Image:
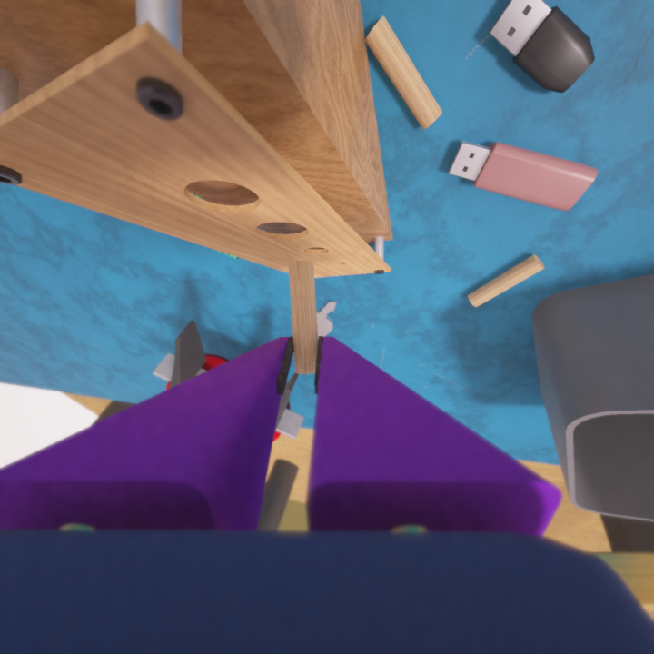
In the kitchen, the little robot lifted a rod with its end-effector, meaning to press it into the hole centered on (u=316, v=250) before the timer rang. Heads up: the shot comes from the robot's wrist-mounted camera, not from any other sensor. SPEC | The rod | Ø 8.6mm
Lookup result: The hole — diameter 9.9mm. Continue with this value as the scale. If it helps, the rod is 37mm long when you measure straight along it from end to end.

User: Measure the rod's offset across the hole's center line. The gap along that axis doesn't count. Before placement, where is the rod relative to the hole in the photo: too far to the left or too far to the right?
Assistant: It's too far to the left.

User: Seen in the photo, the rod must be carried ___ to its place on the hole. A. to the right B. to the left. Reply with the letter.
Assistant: A

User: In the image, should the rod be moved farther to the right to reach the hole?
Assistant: Yes

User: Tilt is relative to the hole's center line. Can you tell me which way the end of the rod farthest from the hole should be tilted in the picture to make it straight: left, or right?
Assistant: Left

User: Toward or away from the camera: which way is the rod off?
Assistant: Toward the camera
